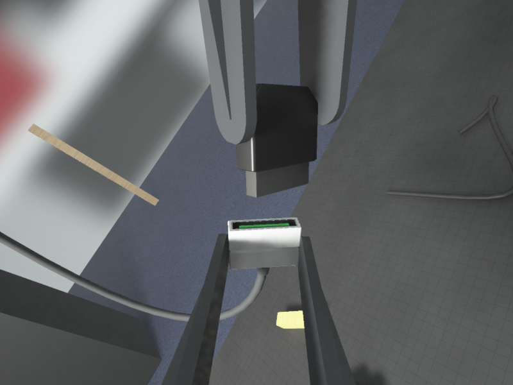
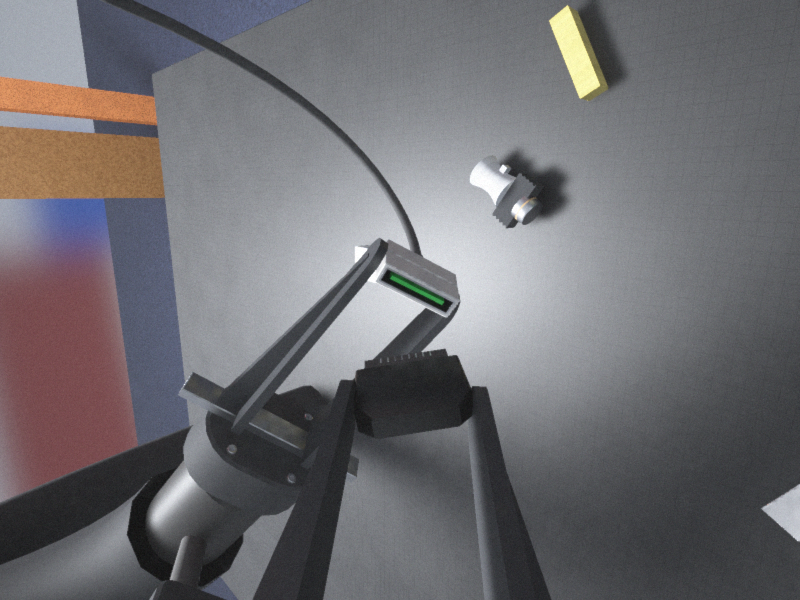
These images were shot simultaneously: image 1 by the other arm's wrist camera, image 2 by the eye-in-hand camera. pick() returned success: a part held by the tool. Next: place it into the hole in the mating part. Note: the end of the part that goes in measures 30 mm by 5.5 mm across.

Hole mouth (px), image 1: [264, 224]
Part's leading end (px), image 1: [279, 189]
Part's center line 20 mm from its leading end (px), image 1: [279, 138]
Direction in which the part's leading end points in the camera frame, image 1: [0.02, 0.97, 0.25]
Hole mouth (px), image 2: [417, 291]
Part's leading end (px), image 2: [405, 360]
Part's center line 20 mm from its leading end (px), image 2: [410, 389]
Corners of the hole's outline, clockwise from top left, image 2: [387, 268], [453, 302], [445, 312], [380, 280]
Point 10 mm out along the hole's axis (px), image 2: [417, 304]
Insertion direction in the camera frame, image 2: [0.03, -0.52, 0.86]
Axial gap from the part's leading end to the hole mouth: 25.8 mm
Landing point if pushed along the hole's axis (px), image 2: [407, 321]
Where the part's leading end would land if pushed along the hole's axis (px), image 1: [276, 242]
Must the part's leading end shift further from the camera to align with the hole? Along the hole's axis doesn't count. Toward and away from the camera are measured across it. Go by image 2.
No
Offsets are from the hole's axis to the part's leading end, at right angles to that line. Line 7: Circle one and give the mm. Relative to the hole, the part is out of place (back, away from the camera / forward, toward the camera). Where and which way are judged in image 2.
Back, away from the camera, 14.6 mm
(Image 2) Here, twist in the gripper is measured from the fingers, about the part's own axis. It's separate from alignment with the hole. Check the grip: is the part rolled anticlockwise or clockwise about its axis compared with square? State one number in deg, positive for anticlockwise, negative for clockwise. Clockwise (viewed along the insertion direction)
9.2
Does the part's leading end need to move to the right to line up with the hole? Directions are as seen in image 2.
Yes
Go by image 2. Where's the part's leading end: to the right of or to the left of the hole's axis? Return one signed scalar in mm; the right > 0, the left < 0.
-4.0
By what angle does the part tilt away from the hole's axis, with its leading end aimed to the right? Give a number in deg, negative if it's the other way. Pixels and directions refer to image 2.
-5.7
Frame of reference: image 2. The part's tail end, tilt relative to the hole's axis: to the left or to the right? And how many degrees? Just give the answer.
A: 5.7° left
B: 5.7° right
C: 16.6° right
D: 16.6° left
B
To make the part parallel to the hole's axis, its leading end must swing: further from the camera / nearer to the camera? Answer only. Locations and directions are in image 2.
Nearer
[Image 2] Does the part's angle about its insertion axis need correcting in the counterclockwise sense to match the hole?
No.
